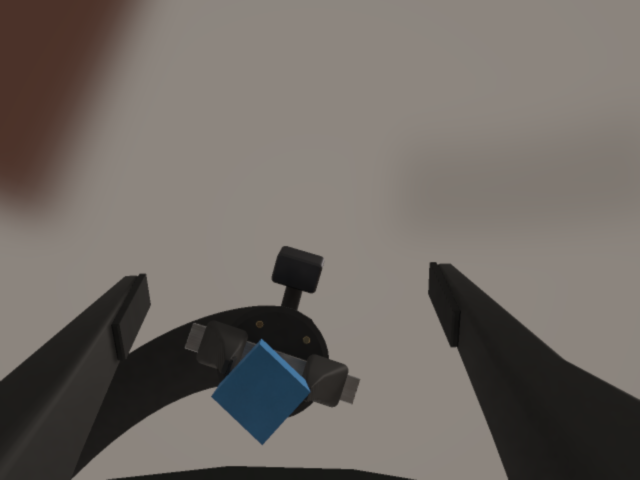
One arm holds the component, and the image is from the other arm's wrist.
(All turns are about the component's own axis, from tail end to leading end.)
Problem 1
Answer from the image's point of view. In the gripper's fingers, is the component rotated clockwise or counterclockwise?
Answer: Clockwise
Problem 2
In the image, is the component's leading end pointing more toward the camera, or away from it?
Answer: Toward
